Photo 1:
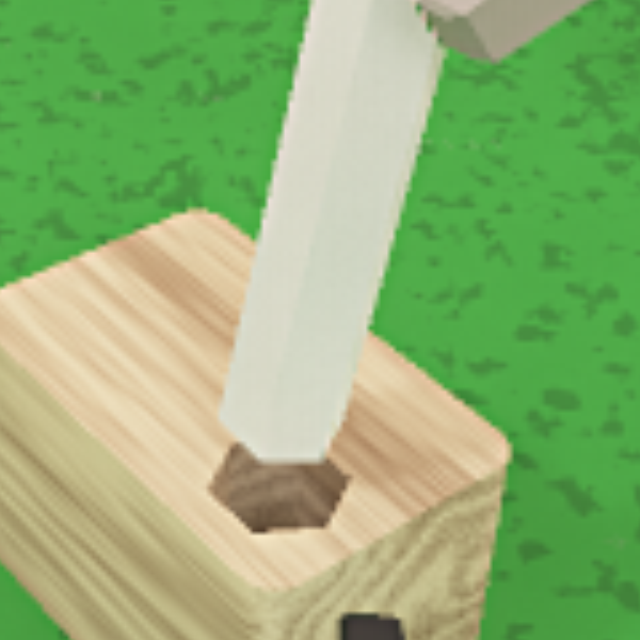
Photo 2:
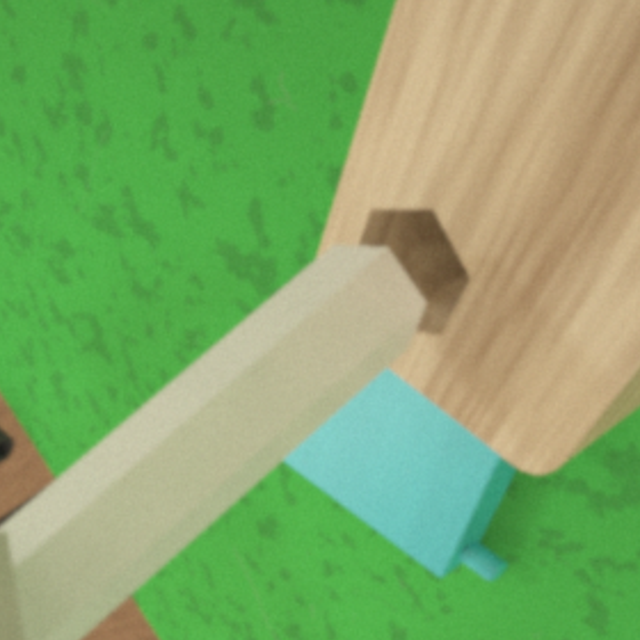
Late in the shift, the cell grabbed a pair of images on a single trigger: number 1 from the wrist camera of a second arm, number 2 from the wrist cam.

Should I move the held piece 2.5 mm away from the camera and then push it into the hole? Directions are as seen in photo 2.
Not yet. Tilt the held piece's back end 7° up in the image and 3° towards the camera, pivoting on its tip. Then make that move, and guide it straight in.
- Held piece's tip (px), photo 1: (280, 420)
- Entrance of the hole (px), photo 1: (278, 484)
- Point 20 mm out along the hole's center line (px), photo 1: (287, 366)
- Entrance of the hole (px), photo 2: (406, 272)
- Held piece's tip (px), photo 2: (371, 297)
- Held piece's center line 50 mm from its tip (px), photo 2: (85, 544)
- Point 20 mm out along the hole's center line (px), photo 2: (295, 345)
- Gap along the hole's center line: 8.8 mm
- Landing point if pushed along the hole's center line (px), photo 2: (420, 265)
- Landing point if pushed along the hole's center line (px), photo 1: (276, 470)
